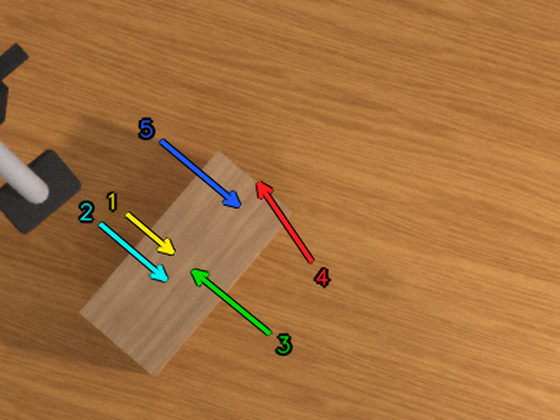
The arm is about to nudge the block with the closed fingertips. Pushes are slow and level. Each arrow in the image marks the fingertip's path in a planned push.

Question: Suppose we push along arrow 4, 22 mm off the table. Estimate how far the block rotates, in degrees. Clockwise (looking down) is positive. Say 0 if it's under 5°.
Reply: -27
